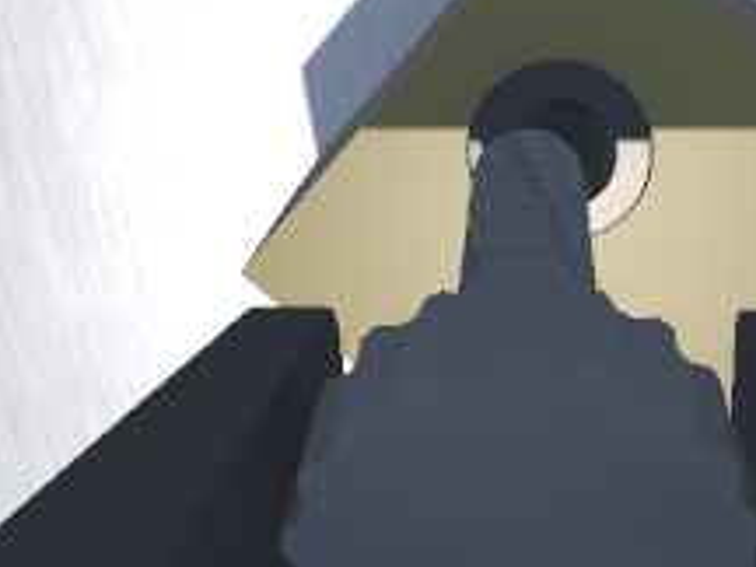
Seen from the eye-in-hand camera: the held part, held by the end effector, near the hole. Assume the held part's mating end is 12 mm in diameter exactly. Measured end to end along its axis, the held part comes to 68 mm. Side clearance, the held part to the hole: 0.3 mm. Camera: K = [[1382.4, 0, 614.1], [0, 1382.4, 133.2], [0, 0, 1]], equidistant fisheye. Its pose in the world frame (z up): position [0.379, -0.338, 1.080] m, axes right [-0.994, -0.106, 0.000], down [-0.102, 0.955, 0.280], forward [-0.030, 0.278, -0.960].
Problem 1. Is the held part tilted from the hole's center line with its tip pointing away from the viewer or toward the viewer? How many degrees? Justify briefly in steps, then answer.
If it were straight, the held part would be seen about 19° from end-on
It's seen about 20° from end-on
Its tail end leans 20 - 19 = 1° away from the viewer, so its tip points toward the viewer
Answer: Toward, 1°
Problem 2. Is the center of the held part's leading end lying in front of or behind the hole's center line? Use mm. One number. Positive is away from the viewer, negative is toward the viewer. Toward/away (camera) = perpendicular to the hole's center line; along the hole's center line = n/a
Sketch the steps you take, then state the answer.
Tip at [529, 180], hole at [559, 154]
Gap along the axis ≈ 7.1 mm
Pushed straight in, it lands at [532, 160]
Its miss has a component of 9.9 px away from the viewer
Scale that way ≈ 8.81 px/mm
Offset = 9.9 / 8.81 = 1.1 mm
Answer: 1.1
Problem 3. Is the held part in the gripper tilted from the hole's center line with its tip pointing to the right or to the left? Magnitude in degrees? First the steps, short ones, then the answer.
Tip at [529, 180]
50 mm back along its center line: [525, 421]
If it were straight, that would be at [487, 404]
The difference has a component of 40.0 px to the right
At about 14.3 px/mm, that's 40.0 / 14.3 = 2.8 mm
Its tail end leans asin(2.8 / 50) = 3° that way, so its tip points to the left
Answer: Left, 3°
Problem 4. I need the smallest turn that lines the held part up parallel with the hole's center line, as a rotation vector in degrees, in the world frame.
[1, 3, 0]
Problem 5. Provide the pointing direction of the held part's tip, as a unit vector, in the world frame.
[0.05, -0.02, -1.00]
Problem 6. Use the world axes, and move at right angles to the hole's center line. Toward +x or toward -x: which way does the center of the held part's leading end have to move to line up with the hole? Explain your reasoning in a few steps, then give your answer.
Move to the right ≈ 2.7 mm, along [-1.00, 0.06, 0.00]
Move away from the viewer ≈ -1.1 mm, along [0.06, 1.00, 0.00]
x: 2.7 × -1.0 + -1.1 × 0.06 = -2.8 mm
Answer: -x
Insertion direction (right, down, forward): [0.00, -0.28, 0.96]
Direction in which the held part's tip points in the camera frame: [-0.05, -0.31, 0.95]
